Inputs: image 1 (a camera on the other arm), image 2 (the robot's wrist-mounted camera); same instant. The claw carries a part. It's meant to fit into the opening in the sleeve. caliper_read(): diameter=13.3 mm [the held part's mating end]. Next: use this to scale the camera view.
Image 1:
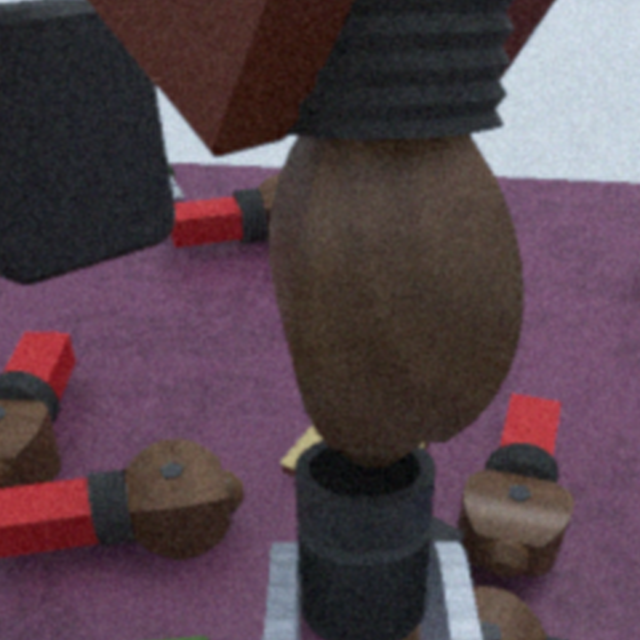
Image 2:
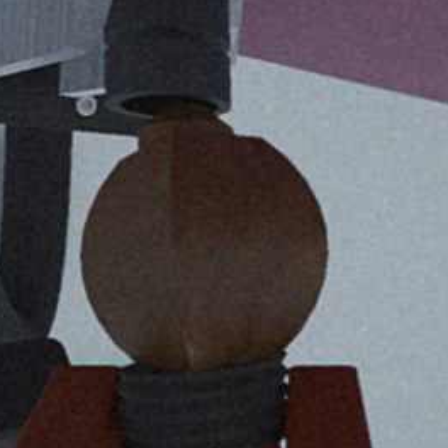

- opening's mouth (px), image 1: (364,466)
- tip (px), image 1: (374,456)
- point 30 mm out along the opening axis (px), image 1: (368,197)
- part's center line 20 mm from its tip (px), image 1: (378,285)
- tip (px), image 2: (184,108)
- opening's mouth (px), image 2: (169,106)
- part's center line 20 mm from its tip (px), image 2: (195,251)
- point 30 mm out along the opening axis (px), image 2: (174,320)
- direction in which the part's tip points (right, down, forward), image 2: [-0.08, -1.00, 0.03]
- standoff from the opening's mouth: 0 mm
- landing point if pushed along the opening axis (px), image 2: (184,106)
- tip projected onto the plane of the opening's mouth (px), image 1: (374,459)
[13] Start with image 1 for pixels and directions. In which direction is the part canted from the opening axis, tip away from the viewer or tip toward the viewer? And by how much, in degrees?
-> 5° toward
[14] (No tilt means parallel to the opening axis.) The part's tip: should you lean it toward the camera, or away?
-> away
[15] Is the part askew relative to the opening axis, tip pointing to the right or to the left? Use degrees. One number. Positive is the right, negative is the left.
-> 0
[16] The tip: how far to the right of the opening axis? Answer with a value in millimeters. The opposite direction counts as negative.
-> 1
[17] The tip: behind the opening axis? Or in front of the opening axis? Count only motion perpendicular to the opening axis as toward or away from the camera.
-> behind
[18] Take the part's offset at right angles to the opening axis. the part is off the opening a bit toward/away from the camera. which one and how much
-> away, 2 mm
